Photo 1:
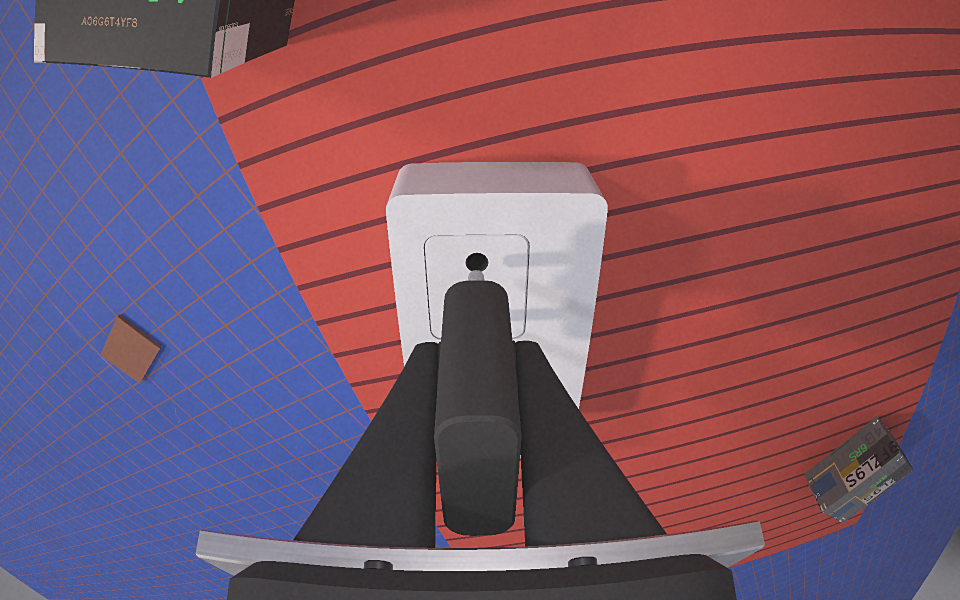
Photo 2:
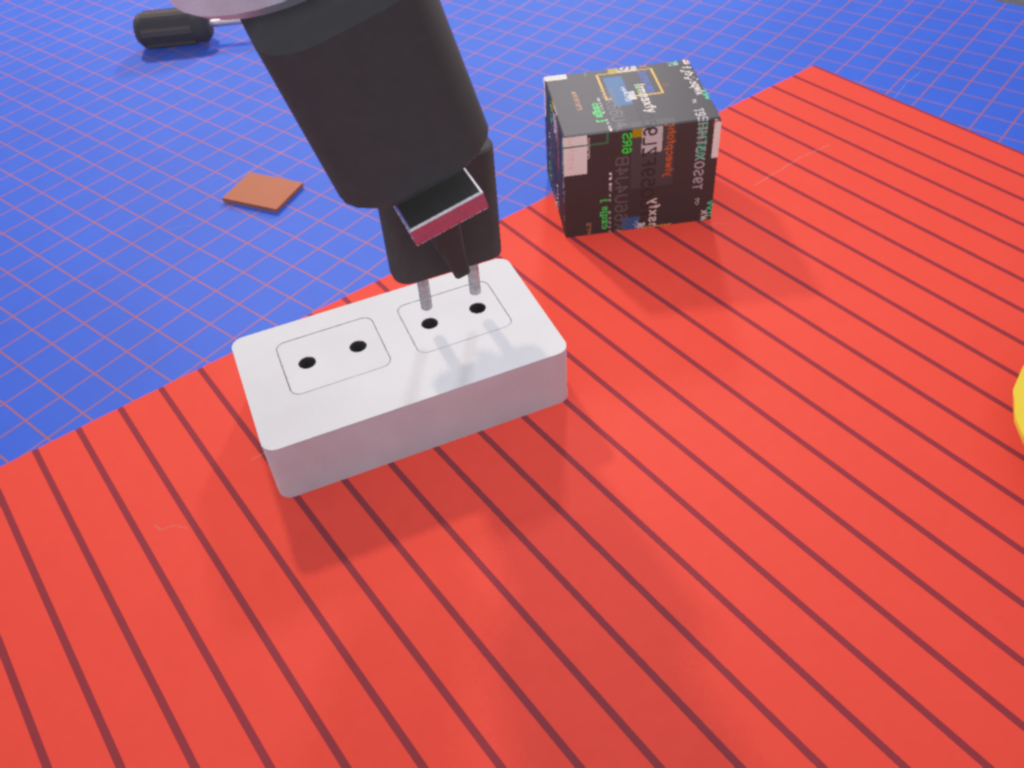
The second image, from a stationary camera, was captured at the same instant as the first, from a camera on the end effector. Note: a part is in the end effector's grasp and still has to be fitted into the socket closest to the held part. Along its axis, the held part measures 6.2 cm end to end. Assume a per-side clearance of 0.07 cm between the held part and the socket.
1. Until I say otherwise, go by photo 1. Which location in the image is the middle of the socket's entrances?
(477,290)
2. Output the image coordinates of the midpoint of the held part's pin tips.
(476,304)
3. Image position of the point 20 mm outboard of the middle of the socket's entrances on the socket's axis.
(478,332)
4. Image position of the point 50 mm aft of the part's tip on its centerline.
(478,442)
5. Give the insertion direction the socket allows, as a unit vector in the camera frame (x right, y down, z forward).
[-0.01, -0.57, 0.82]
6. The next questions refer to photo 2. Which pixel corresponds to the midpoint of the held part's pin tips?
(451,300)
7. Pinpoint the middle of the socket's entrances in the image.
(453,315)
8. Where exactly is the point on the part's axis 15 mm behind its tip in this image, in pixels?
(446,267)
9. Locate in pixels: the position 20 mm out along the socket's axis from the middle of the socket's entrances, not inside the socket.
(447,273)
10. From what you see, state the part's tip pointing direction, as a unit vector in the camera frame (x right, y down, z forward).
[0.07, 0.71, 0.70]
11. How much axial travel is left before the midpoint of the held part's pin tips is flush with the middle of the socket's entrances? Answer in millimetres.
7 mm
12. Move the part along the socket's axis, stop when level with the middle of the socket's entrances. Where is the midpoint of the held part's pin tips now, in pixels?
(453,315)
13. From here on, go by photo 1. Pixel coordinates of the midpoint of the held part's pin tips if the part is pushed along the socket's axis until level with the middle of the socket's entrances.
(476,290)
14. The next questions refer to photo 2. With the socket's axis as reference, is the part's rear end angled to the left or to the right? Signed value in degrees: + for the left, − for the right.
-0.2
